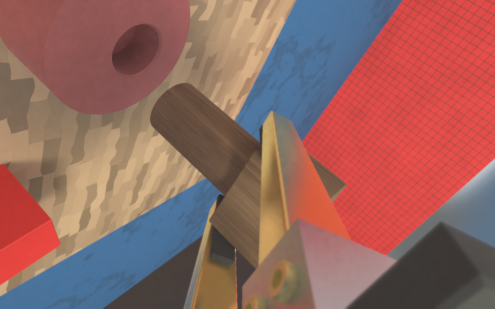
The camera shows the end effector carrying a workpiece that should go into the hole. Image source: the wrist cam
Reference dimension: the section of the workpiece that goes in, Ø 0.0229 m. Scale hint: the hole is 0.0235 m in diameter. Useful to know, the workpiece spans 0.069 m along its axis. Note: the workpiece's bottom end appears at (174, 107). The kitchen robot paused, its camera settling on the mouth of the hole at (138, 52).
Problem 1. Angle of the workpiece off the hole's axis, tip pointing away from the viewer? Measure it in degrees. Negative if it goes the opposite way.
3
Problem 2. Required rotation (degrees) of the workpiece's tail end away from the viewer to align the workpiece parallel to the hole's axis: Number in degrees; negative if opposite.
3
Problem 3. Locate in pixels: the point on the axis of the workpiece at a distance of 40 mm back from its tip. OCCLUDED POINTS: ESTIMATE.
(245, 172)
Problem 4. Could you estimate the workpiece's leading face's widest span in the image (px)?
58 px
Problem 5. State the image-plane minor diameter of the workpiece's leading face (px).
32 px
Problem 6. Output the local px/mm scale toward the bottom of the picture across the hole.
2.4
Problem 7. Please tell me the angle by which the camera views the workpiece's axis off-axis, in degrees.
58 deg
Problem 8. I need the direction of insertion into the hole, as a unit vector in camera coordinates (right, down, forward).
[-0.74, -0.63, 0.26]
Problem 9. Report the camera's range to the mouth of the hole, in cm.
15.0 cm
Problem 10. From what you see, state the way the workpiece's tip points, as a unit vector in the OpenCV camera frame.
[-0.72, -0.63, 0.31]
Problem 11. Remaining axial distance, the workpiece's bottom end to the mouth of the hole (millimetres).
27.7 mm
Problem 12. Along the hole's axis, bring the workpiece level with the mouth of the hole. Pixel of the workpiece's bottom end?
(129, 68)
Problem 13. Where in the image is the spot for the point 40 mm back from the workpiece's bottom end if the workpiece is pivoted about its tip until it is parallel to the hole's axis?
(248, 171)
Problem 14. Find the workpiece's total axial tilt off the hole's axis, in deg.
3 deg
